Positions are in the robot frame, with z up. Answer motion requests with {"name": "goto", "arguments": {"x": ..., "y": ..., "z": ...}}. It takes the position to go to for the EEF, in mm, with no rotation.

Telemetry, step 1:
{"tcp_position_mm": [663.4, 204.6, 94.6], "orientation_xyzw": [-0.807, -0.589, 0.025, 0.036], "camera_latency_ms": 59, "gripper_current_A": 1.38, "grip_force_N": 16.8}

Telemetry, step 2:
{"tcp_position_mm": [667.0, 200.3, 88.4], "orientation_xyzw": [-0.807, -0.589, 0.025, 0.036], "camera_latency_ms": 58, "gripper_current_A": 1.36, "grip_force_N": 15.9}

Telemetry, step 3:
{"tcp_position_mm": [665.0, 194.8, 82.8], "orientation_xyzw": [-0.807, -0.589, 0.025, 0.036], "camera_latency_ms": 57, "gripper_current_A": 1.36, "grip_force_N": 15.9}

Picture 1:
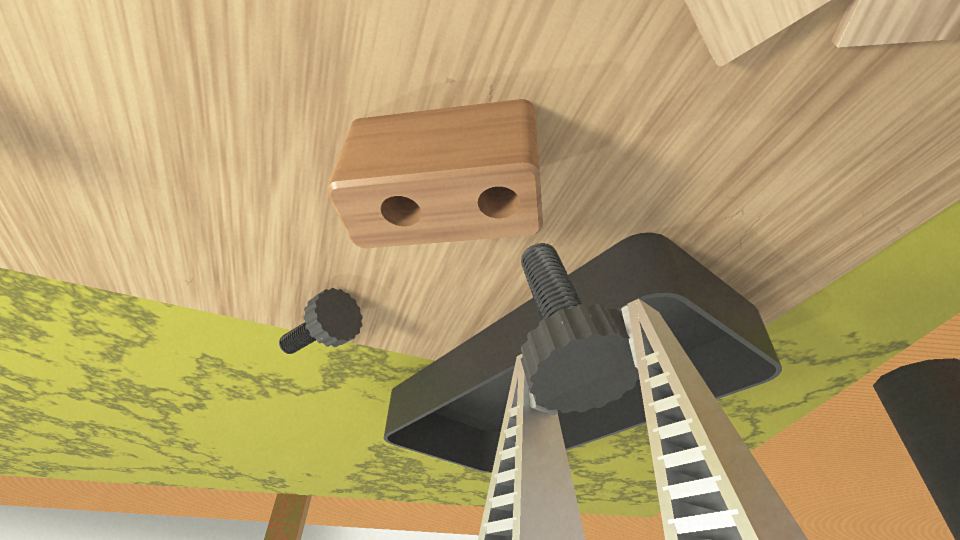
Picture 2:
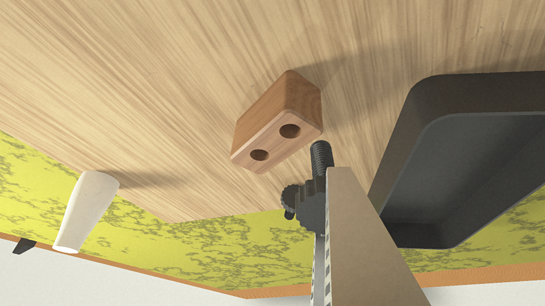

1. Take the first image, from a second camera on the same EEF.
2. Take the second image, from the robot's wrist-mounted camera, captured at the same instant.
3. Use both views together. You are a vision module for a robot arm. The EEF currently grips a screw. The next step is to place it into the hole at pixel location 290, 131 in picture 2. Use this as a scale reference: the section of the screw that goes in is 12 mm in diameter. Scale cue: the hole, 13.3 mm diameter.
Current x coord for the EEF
665.0
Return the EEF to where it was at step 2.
{"name": "goto", "arguments": {"x": 667.0, "y": 200.3, "z": 88.4}}
